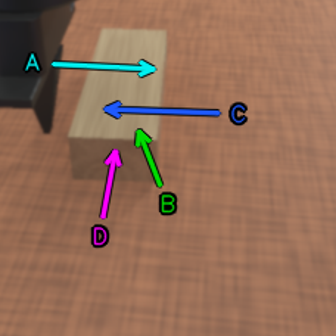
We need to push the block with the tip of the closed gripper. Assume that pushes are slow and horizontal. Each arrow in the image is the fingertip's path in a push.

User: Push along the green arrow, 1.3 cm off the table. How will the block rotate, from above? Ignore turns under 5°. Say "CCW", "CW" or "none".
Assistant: none
